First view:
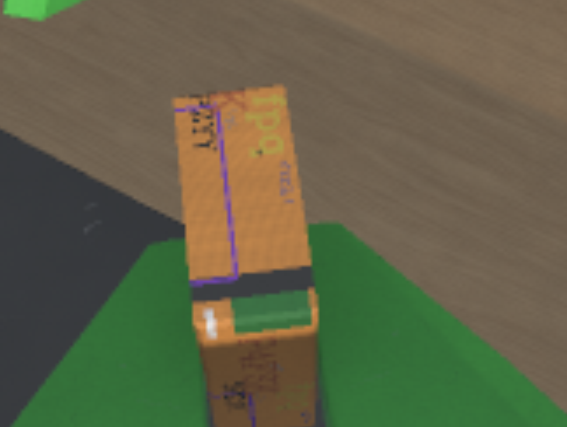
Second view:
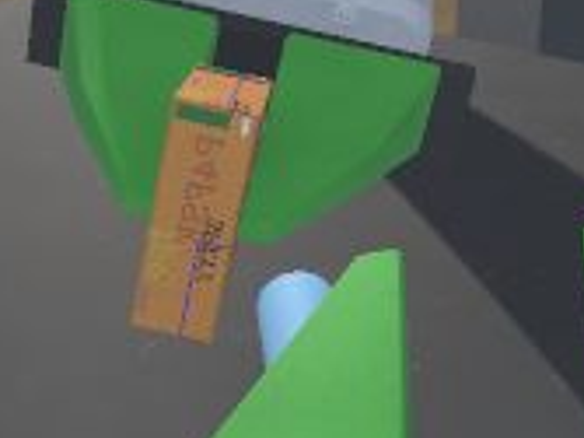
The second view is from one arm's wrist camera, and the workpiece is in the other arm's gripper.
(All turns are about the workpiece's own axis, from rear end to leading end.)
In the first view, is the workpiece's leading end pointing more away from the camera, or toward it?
away
